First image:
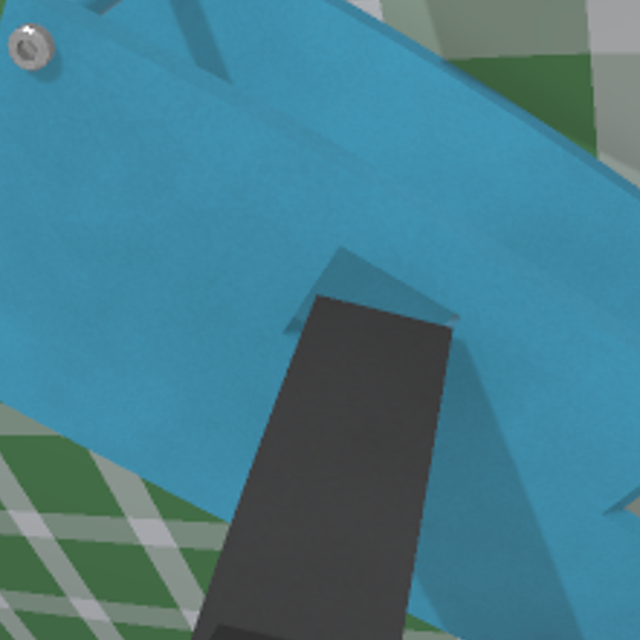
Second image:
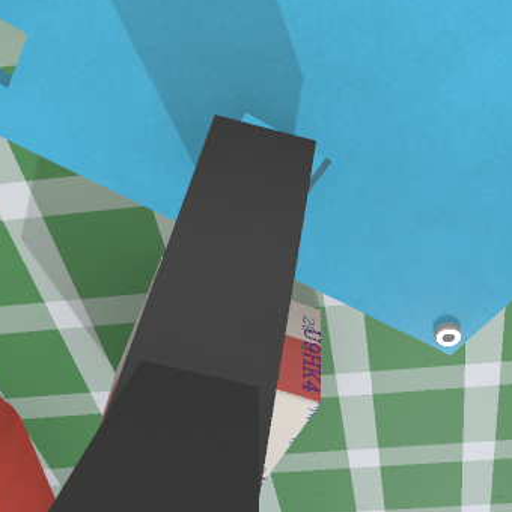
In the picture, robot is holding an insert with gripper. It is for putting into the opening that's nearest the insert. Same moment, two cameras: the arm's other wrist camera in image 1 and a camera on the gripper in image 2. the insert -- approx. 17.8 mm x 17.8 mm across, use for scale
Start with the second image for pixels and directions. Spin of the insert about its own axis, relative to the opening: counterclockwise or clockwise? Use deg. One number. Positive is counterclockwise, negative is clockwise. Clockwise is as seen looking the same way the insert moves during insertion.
19

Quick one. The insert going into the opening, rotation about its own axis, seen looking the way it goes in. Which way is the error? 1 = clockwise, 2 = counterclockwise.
2

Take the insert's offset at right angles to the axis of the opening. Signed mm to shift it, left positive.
-1.6 mm

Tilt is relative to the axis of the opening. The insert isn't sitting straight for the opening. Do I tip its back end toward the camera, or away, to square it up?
Toward

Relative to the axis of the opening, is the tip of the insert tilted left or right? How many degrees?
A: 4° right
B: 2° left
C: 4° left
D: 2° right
A

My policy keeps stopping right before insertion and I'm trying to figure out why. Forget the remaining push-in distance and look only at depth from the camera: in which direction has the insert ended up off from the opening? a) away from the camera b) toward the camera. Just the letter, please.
b
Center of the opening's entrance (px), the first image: (368, 325)
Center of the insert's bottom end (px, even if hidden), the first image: (373, 359)
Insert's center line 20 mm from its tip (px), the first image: (346, 459)
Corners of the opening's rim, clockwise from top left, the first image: (340, 245), (462, 317), (394, 396), (282, 333)
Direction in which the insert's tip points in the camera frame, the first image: [0.11, -0.70, 0.71]
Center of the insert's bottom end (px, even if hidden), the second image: (257, 164)
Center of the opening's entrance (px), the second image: (264, 173)
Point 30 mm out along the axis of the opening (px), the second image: (252, 277)
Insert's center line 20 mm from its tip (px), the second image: (238, 238)
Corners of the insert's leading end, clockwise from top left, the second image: (221, 118), (308, 140), (289, 206), (209, 186)
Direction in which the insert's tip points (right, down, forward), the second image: [0.11, -0.70, 0.71]
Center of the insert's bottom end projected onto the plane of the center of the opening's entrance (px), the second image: (258, 156)
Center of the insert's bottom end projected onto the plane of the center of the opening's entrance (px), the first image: (378, 346)

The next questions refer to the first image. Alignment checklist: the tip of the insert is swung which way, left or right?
left
